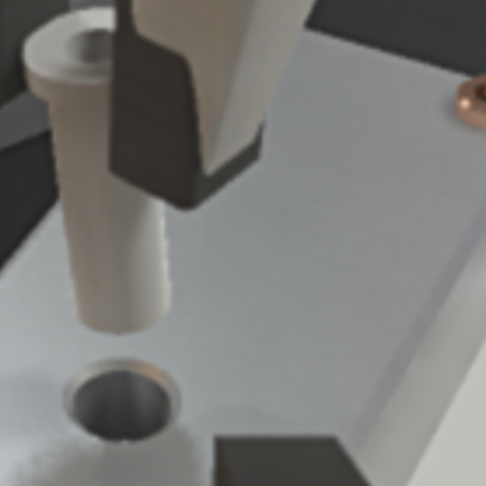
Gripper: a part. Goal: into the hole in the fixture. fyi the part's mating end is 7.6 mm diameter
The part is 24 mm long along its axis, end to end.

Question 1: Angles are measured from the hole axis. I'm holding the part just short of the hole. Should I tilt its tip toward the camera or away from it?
Away from the camera.
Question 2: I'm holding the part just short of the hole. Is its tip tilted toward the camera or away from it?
Toward the camera.
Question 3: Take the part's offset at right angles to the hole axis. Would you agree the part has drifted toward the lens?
No
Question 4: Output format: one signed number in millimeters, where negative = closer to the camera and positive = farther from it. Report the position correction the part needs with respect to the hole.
-1
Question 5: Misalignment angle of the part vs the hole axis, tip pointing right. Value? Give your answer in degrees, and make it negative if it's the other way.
7
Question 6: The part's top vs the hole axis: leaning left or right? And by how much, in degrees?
left, 7°
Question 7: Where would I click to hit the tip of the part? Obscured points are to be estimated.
[122, 304]
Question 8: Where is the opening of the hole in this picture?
[122, 399]
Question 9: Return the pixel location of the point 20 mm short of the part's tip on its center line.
[99, 89]
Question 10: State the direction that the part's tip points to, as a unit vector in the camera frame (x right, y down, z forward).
[0.12, 0.76, 0.64]
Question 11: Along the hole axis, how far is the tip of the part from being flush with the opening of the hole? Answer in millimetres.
10 mm
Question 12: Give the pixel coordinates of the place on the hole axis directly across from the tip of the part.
[126, 310]
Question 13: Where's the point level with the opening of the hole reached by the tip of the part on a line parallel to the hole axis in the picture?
[118, 393]
